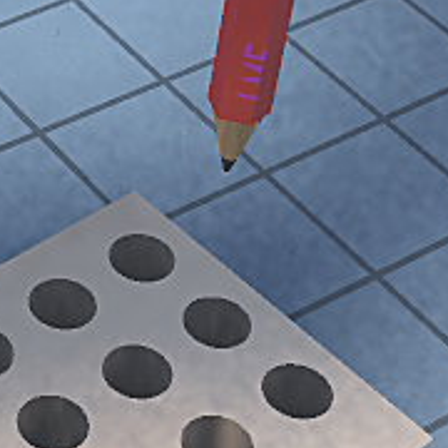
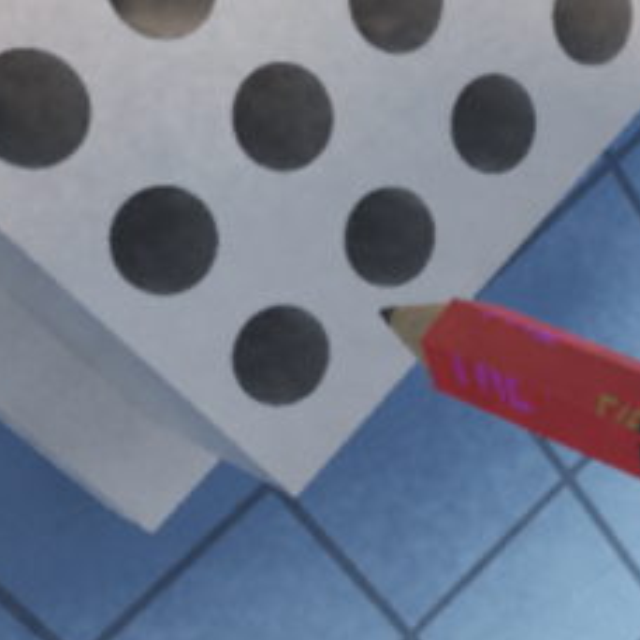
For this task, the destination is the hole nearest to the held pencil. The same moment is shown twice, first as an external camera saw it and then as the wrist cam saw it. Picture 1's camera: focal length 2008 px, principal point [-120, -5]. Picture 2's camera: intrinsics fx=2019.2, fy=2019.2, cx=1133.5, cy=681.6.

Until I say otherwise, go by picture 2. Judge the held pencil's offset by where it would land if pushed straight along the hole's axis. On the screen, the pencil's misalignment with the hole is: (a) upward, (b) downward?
(a) upward
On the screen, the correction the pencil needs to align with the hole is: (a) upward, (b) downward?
(b) downward
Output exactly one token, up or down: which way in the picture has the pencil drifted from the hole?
up
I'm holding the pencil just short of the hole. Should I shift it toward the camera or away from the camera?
I should shift it toward the camera.
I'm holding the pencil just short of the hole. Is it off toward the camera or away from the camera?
It's off away from the camera.
